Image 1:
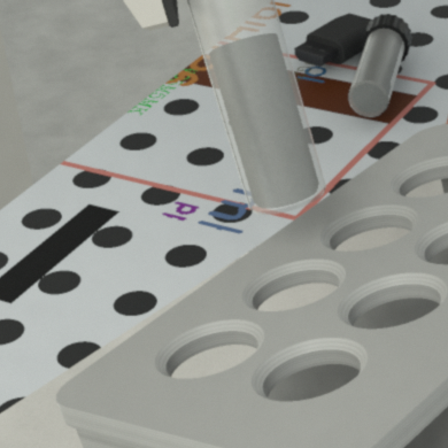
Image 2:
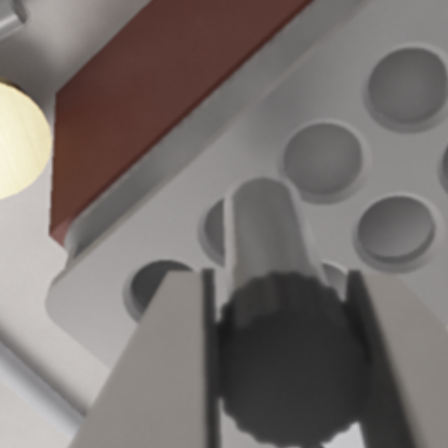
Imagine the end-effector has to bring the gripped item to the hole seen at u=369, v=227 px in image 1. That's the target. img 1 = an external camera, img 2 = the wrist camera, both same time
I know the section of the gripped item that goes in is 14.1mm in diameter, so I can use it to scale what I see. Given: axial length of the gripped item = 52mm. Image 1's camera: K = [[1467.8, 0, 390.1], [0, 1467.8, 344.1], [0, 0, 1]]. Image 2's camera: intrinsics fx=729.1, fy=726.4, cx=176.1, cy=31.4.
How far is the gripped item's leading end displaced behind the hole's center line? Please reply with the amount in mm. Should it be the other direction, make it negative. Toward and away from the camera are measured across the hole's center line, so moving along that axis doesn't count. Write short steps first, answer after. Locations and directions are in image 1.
Image 1: tip at [288, 201], hole at [369, 227]
Image 2: tip at [262, 205], hole at [324, 162]
Let g be the gap along the axis, d the offset away from image 1's camera, and s the offset to the right in image 1
s ≈ -12.8 mm
In image 1 it looks 7.9 mm out along the axis: 0.92 g + 0.4 d + 0.01 s = 7.9
In image 2 it looks 3.8 mm out along the axis: 0.46 g - 0.83 d + 0.32 s = 3.8
Solving: g = 10.4 mm, d = -3.8 mm
So: -3.8

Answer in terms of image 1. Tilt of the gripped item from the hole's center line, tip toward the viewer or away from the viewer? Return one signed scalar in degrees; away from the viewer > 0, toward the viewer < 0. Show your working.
Tip at [288, 201]
30 mm back along its center line: [240, 36]
If it were straight, that would be at [244, 40]
The difference has a component of 6.2 px away from the viewer
At about 1.64 px/mm, that's 6.2 / 1.64 = 3.8 mm
Its back end leans asin(3.8 / 30) = 7° that way, so its tip points toward the viewer
So: -7
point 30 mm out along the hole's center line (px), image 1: [330, 72]
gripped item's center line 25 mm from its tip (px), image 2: [273, 269]
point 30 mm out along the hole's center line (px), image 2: [355, 248]
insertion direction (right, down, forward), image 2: [0.03, -0.27, 0.96]
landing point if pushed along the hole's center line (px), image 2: [258, 179]
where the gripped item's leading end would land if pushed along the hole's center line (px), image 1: [303, 253]
